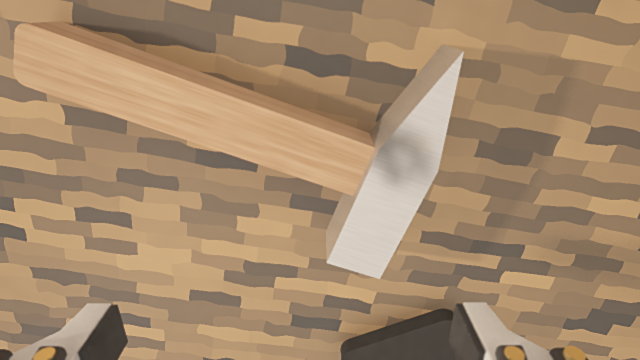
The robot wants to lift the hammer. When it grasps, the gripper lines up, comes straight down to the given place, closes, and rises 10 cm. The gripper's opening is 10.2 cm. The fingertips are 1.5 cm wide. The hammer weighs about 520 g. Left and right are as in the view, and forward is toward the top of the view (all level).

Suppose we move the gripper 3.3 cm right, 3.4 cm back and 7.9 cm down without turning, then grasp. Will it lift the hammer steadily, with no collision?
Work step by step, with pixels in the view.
Open fingertips: [266, 259] and [457, 259]
Their height above the table: 0.5 cm
Way in: clear.
The fingers overlap it by 2.2 cm from their tips.
They only catch its edge, so the first finger pushes it aside.
Answer: No.
